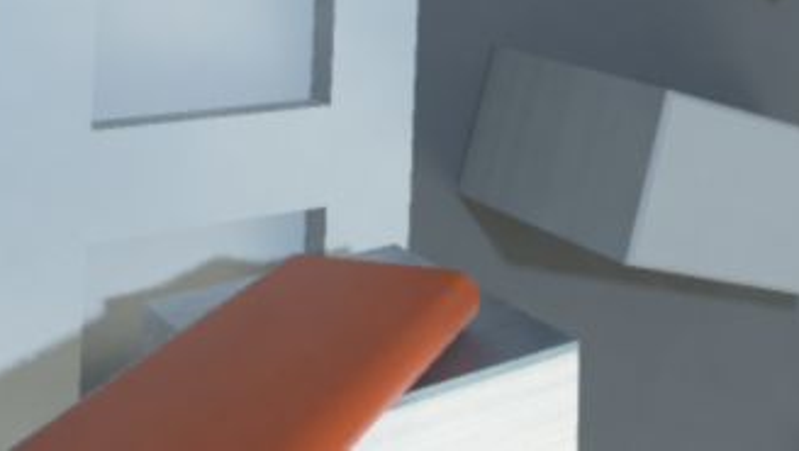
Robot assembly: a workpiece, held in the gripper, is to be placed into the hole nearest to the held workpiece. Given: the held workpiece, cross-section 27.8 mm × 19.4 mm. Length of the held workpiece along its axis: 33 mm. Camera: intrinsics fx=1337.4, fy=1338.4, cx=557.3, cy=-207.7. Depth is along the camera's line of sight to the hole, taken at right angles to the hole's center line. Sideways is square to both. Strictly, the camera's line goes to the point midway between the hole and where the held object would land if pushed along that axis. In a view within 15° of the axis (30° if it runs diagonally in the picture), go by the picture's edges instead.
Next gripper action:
Twist the workpiece 2° clockwise, as seen from its rear end. Then guide it straight in.
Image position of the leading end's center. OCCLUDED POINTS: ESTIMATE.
(274, 363)
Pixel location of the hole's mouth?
(209, 314)
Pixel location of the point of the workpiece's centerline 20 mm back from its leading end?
(371, 439)
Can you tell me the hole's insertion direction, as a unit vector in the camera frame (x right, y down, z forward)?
[-0.61, 0.00, 0.79]
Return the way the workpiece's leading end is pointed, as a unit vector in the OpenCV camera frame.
[-0.61, 0.00, 0.79]
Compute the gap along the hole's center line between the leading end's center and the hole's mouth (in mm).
16.2 mm
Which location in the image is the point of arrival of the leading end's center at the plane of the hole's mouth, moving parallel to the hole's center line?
(210, 315)
